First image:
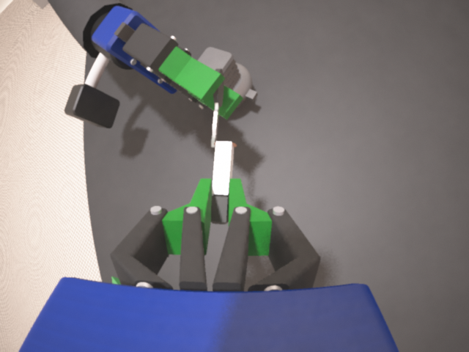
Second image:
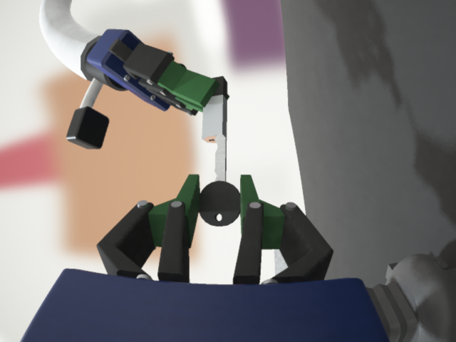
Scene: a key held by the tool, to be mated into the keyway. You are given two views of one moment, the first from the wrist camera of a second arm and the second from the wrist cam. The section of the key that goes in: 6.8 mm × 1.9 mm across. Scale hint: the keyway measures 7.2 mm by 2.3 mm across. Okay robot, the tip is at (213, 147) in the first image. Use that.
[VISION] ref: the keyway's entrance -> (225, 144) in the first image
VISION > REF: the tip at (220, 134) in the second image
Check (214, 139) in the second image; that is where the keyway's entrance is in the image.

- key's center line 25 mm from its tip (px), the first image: (216, 108)
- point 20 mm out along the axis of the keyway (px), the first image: (227, 111)
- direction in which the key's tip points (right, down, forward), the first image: [-0.06, 0.99, -0.14]
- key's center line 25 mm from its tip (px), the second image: (219, 177)
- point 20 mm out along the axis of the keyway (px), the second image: (213, 171)
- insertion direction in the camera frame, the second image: [0.01, -0.98, 0.21]
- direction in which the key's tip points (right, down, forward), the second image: [0.01, -0.98, 0.21]
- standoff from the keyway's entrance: 0.2 mm
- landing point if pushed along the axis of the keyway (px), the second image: (220, 134)
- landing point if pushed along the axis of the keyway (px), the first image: (213, 147)

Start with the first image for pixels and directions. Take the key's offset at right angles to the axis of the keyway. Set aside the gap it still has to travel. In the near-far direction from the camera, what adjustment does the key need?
Move it nearer the camera.

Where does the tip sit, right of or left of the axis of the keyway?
left

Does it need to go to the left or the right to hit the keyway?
right
